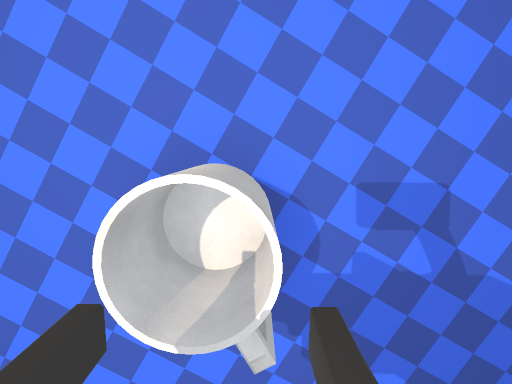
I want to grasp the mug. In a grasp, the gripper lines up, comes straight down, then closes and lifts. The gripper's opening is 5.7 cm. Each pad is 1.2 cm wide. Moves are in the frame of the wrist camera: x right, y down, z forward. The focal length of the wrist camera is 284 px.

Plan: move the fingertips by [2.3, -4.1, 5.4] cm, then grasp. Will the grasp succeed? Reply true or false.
false

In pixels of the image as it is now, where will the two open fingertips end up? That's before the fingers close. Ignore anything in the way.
[215, 185] and [336, 187]
